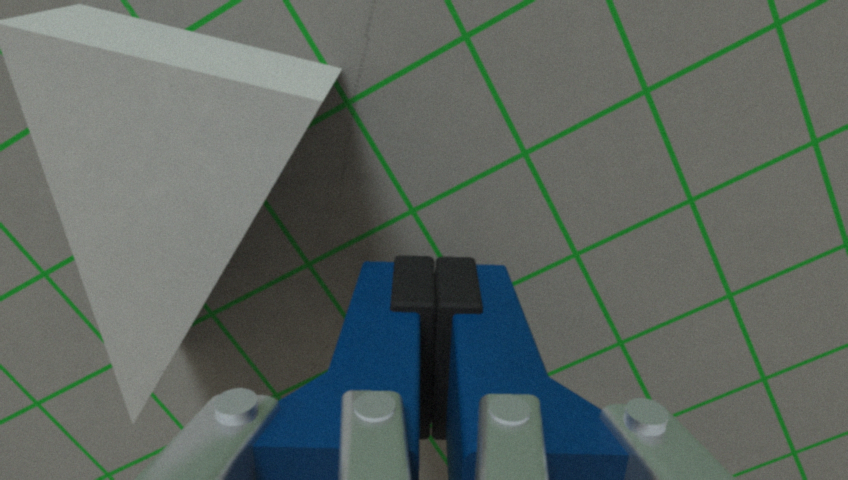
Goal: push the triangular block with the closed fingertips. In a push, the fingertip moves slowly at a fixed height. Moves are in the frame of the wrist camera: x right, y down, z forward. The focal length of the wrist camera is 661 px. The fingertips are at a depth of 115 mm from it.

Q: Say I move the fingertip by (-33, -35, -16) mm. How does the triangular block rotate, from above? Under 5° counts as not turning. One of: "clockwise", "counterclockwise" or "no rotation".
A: counterclockwise

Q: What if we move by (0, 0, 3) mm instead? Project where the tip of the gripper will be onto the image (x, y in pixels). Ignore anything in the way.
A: (432, 318)

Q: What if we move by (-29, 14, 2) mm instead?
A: (267, 398)
